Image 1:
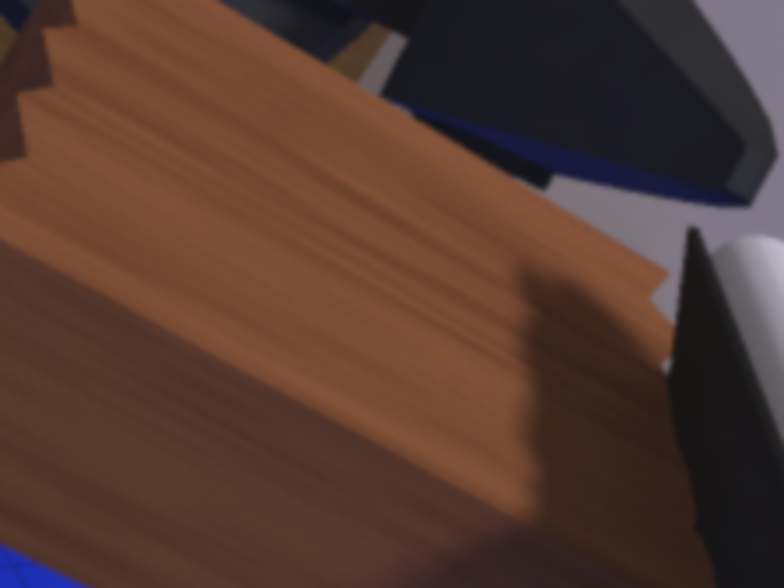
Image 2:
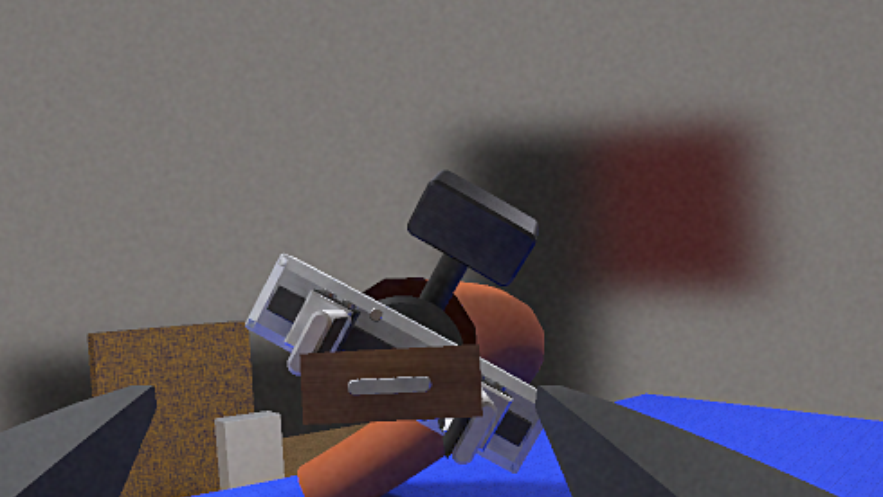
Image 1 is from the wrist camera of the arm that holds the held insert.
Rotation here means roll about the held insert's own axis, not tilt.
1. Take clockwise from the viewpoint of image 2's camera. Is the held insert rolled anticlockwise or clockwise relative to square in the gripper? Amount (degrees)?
anticlockwise, 32°
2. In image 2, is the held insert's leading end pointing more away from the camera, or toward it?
toward
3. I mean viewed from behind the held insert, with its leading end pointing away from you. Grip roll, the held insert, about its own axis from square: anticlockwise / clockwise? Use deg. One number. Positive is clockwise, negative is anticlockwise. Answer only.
32
